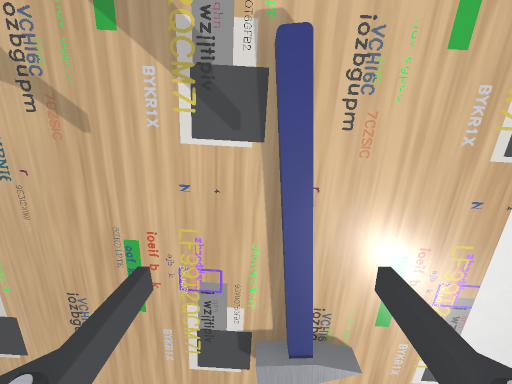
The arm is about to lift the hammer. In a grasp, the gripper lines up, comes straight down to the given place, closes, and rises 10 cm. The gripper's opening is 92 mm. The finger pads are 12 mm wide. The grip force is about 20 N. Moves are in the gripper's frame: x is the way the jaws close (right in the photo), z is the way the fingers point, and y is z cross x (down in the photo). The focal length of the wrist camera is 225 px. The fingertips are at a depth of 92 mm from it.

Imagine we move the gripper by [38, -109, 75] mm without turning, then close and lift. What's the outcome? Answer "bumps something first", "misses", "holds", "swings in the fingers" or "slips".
swings in the fingers

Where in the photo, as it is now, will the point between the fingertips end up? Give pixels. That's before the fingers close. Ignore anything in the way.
[324, 37]

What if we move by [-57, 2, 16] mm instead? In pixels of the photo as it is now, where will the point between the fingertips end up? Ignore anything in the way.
[144, 260]

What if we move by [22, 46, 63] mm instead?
[292, 276]

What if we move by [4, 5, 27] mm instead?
[270, 253]

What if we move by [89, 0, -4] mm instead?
[493, 285]

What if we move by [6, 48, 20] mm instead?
[274, 328]

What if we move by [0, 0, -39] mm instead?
[263, 382]

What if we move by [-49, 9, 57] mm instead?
[188, 234]
